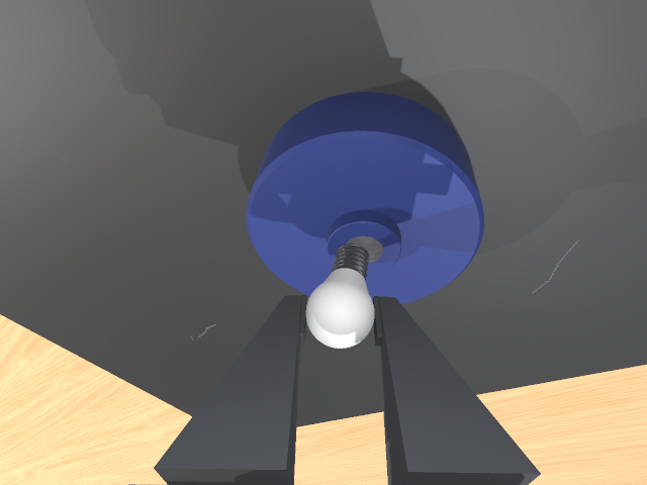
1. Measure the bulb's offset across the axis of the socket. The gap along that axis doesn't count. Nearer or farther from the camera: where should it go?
nearer
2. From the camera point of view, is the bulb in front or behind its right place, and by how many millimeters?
Behind, 2.0 mm
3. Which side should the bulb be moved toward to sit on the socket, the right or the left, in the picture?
right
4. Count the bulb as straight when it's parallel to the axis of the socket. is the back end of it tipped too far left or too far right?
left
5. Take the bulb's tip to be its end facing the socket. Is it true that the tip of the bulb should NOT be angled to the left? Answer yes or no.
no
